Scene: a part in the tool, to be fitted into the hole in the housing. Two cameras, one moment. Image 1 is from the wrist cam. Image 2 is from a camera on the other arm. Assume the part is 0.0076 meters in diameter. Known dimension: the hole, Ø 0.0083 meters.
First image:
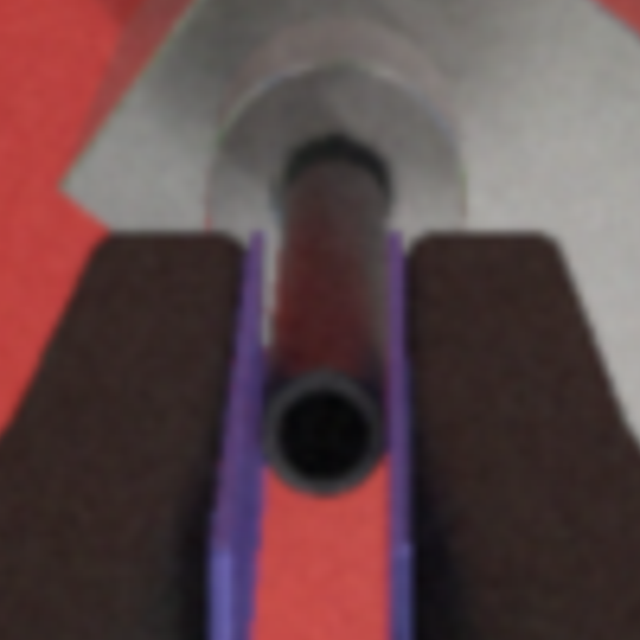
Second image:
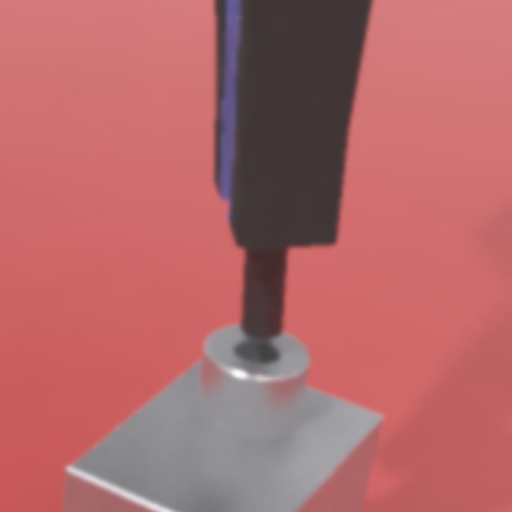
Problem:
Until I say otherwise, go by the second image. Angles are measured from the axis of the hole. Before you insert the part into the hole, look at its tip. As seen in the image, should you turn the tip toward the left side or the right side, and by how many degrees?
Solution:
The left side, 5 degrees

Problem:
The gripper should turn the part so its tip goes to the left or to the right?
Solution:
So the tip goes to the left.

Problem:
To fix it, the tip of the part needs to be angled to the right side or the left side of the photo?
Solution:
It needs to be angled to the left side.
